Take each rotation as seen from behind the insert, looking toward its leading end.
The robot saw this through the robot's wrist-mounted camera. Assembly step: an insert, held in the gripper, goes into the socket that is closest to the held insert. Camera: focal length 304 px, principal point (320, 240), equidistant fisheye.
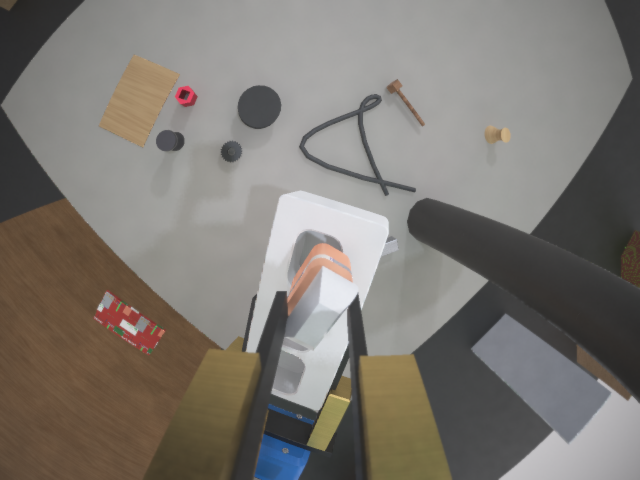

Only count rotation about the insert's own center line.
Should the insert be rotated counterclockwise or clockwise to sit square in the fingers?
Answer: Counterclockwise

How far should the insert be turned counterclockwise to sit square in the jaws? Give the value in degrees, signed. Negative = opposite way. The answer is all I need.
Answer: 32

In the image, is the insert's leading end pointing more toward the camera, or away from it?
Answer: Away
